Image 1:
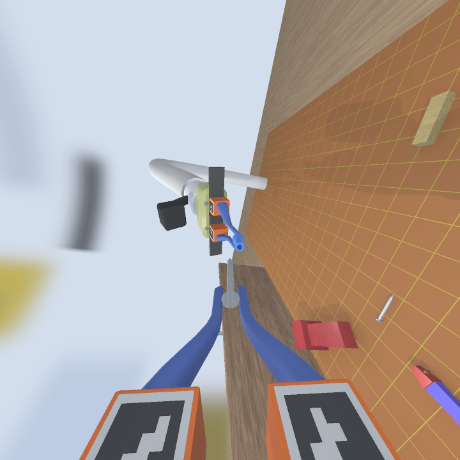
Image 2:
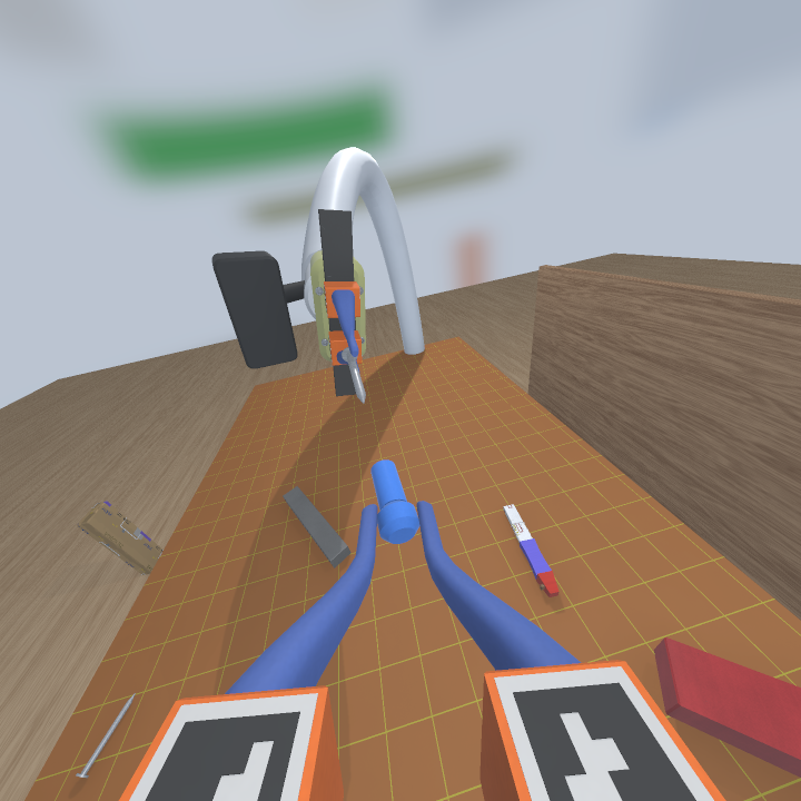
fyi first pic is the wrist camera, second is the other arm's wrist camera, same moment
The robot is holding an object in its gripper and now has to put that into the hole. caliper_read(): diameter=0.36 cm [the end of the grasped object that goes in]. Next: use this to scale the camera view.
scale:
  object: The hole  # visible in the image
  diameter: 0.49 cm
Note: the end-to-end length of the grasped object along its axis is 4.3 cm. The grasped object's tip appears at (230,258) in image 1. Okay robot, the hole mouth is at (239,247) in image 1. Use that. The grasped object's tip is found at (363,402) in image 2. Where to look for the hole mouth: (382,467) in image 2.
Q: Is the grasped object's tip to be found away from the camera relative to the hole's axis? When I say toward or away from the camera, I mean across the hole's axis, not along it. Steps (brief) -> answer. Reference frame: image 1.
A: Image 1: tip at (230,258), hole at (239,247)
Image 2: tip at (363,402), hole at (382,467)
Let g be the gap along the axis, d the offset away from image 1's camera, and s the offset to the right in image 1
s ≈ -8.6 mm
In image 1 it looks 6.1 mm out along the axis: 0.37 g + 0.92 d + 0.08 s = 6.1
In image 2 it looks 25.6 mm out along the axis: 0.76 g - 0.2 d - 0.62 s = 25.6
Solving: g = 25.9 mm, d = -3.0 mm
Final answer: no
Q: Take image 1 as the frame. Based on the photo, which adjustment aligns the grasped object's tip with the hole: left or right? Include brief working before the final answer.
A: Tip at (230,258), hole at (239,247)
Gap along the axis ≈ 25.8 mm
Pushed straight in, it lands at (229,245)
Its miss has a component of 10.1 px left
Scale that way ≈ 1.18 px/mm
Offset = 10.1 / 1.18 = 8.6 mm
Final answer: right
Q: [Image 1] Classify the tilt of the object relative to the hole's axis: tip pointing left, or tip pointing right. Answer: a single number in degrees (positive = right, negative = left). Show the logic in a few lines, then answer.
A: Tip at (230,258)
30 mm back along its center line: (230,283)
If it were straight, that would be at (231,283)
The difference has a component of 0.9 px left
At about 1.96 px/mm, that's 0.9 / 1.96 = 0.5 mm
Its tail end leans asin(0.5 / 30) = 1° that way, so its tip points right
Final answer: 1
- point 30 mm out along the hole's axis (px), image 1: (243,263)
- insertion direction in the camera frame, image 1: [-0.02, -0.26, 0.96]
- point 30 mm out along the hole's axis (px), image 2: (367,414)
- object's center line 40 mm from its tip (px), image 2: (350,356)
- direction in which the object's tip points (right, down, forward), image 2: [0.27, 0.57, -0.78]
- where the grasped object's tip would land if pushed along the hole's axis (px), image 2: (376,449)
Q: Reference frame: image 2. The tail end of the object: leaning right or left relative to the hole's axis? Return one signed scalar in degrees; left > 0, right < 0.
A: 0
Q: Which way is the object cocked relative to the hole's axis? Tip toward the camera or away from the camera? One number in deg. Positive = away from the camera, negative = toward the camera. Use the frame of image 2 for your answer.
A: 1
